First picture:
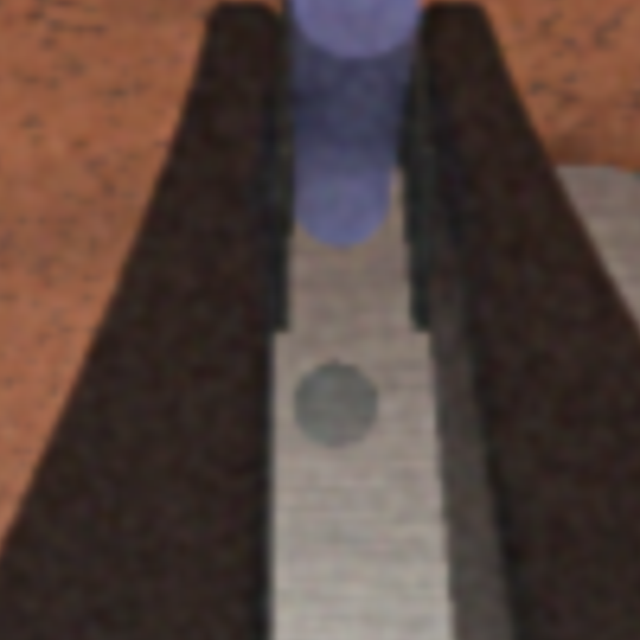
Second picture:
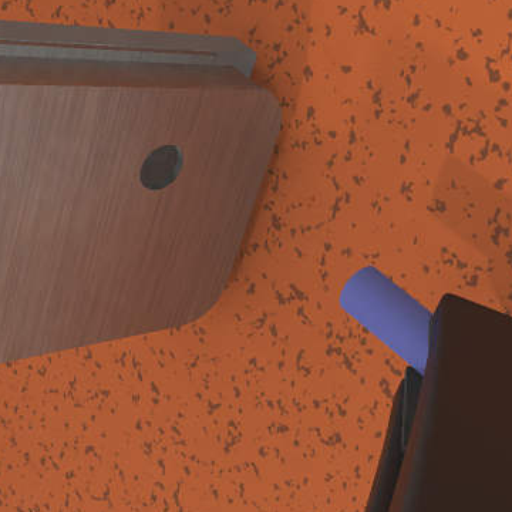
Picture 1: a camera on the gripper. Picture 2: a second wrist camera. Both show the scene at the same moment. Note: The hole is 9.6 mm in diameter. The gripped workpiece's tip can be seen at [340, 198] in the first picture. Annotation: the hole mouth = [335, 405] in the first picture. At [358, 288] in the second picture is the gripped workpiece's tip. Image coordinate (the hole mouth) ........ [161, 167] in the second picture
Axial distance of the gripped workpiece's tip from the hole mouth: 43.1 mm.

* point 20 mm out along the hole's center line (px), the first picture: [339, 366]
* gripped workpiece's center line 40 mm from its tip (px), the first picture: [352, 48]
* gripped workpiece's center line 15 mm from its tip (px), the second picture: [418, 336]
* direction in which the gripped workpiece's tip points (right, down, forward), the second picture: [-0.71, -0.58, 0.40]
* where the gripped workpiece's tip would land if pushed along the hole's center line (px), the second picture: [208, 164]
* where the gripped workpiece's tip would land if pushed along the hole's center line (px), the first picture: [331, 307]

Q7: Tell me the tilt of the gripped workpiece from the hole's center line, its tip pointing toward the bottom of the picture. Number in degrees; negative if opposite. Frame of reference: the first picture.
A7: 0

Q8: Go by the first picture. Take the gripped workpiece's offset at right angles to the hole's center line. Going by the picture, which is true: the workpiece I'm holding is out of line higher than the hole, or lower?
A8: higher

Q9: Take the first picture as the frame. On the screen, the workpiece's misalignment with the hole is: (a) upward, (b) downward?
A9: (a) upward

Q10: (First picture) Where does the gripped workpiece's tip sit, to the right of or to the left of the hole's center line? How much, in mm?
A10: left, 0.4 mm
